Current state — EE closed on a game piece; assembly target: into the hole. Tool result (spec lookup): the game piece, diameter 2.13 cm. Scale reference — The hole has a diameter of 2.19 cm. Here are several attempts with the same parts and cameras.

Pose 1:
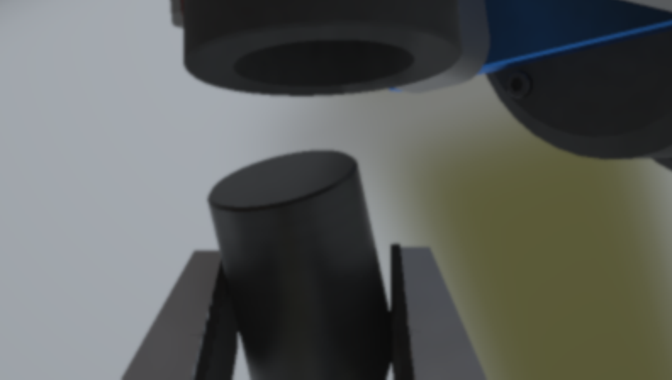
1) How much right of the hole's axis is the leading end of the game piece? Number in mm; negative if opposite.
-5.9

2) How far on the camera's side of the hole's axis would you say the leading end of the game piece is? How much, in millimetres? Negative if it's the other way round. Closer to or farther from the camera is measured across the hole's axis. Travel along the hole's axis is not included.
-23.9
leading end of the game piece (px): (282, 176)
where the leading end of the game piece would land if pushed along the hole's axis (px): (280, 109)

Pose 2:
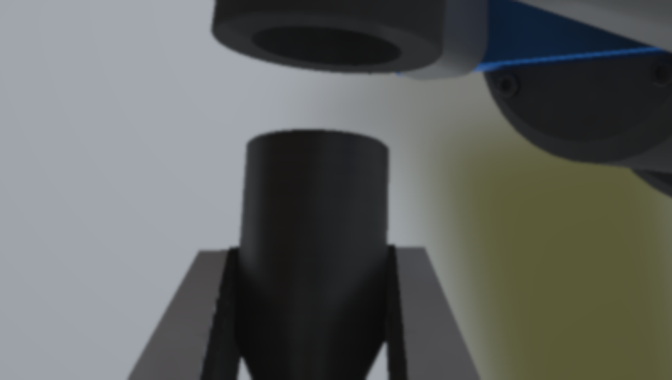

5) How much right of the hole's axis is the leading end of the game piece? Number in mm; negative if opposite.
0.3

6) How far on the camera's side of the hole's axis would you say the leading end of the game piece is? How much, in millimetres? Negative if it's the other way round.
-9.5
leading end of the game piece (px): (318, 145)
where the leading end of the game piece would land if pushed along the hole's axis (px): (326, 62)

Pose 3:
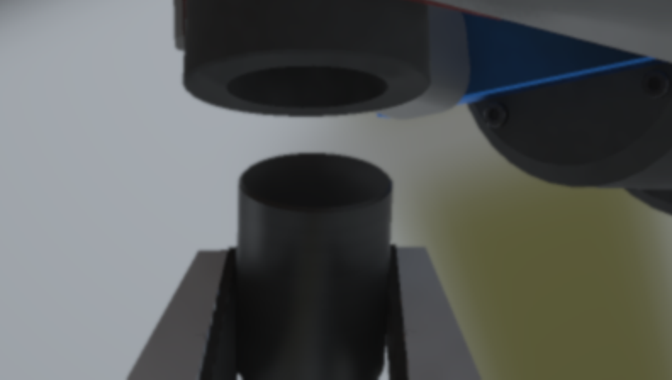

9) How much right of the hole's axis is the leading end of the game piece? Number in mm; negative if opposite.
1.2

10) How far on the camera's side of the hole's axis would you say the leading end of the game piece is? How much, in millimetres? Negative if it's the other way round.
-6.9
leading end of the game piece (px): (316, 178)
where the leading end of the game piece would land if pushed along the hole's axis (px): (316, 101)

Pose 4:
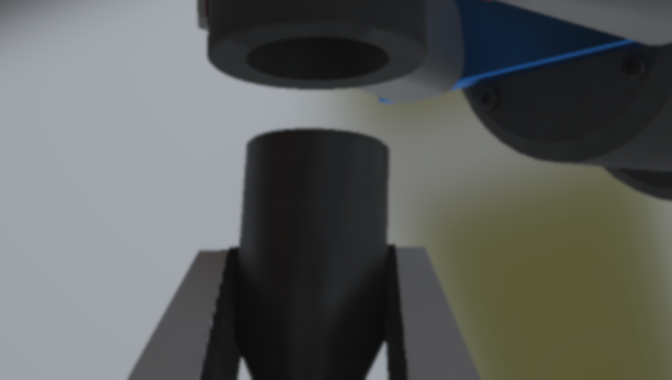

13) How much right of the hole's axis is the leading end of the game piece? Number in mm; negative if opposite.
0.0

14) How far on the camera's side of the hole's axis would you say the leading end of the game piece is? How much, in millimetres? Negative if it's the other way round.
-2.0
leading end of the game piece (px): (318, 145)
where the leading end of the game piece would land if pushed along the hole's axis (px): (318, 64)

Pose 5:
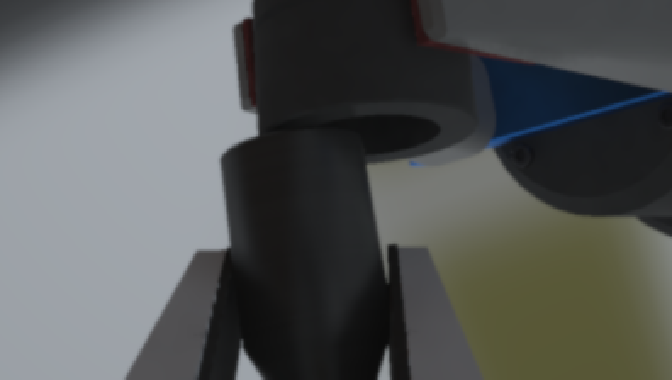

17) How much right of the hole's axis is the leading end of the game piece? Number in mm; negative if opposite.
-11.8

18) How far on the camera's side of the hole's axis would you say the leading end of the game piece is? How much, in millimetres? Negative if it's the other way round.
1.3
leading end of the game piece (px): (290, 147)
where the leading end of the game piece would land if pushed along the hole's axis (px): (290, 140)

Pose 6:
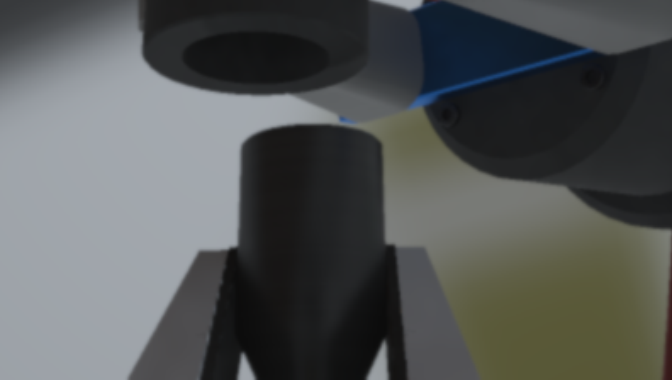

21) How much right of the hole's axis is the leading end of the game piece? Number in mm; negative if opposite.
8.4

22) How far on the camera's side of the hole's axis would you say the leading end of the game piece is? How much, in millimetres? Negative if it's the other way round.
-7.8
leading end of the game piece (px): (311, 145)
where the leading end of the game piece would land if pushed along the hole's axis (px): (312, 78)

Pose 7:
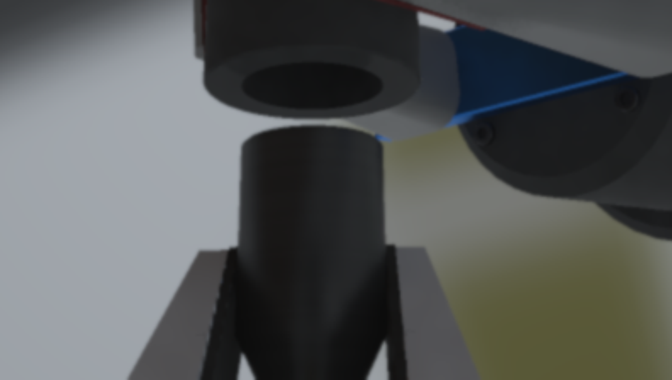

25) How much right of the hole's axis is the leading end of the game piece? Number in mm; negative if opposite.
0.0

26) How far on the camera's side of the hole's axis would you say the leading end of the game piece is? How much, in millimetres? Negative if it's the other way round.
0.0
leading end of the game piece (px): (312, 145)
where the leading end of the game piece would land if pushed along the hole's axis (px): (312, 87)
